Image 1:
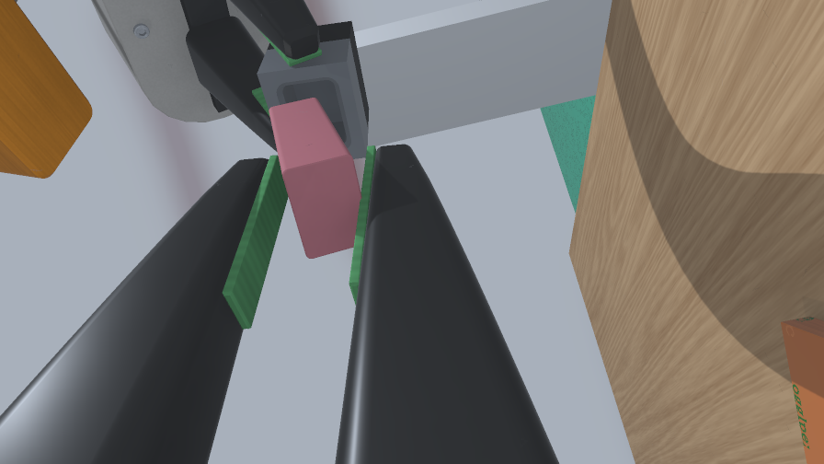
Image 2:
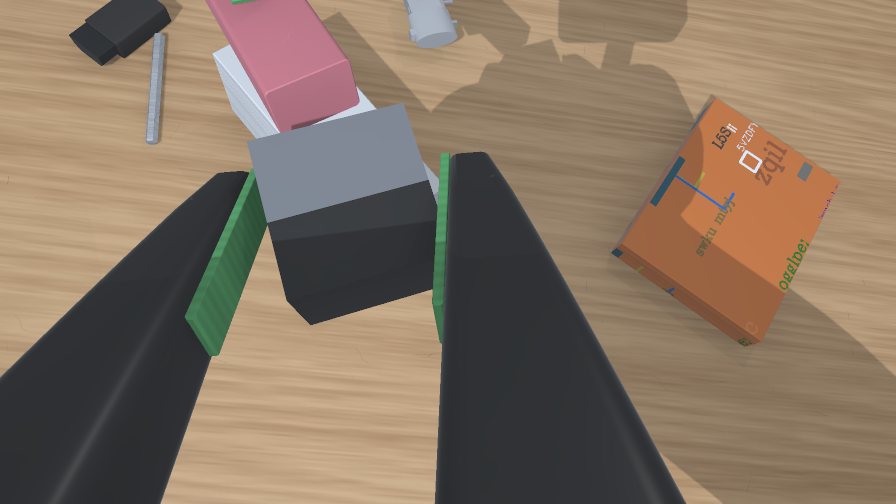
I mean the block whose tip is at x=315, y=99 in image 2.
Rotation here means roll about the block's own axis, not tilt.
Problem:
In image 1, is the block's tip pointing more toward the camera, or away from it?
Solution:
Away

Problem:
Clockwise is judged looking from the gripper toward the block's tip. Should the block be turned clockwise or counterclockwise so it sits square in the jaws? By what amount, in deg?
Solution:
3 deg clockwise
